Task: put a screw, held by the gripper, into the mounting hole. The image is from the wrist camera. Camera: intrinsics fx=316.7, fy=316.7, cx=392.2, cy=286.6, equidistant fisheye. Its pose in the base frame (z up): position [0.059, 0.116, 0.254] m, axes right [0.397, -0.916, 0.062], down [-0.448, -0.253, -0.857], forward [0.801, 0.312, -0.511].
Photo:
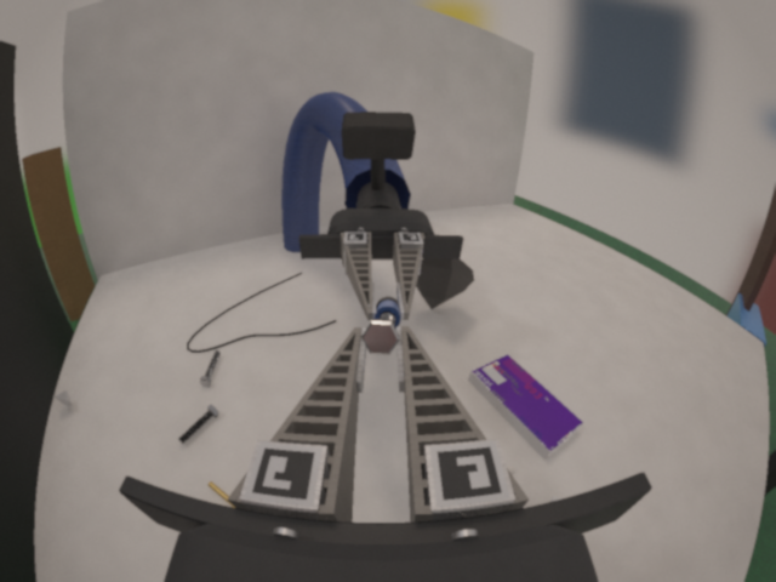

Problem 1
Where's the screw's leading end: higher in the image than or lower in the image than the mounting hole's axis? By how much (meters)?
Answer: 0.0001 m lower

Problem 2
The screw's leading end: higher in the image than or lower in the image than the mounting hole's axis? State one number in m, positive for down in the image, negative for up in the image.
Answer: 0.0001

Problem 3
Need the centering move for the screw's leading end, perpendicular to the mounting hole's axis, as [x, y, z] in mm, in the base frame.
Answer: [0.0, 0.1, 0.1]

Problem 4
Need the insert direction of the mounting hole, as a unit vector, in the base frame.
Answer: [0.82, 0.33, -0.47]

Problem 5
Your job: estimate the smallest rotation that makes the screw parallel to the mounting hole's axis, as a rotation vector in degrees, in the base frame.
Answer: [1, 0, 2]

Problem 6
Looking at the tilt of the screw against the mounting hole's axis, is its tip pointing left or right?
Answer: Right
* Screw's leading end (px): [387, 319]
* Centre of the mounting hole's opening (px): [387, 319]
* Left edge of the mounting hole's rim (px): [379, 319]
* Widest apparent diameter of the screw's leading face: 15 px
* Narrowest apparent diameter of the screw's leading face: 14 px
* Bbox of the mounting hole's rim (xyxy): [379, 311, 395, 326]
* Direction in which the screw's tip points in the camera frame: [0.03, -0.03, 1.00]
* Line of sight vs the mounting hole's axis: 9°

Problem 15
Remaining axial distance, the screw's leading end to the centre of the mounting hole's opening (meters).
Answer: Unclear from nearly end-on: probably 0.0000 to 0.0150 m. A side view would help.
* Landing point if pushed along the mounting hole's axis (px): [387, 319]
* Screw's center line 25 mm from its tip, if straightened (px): [386, 328]
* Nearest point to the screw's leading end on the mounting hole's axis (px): [387, 319]
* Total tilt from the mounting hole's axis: 2°
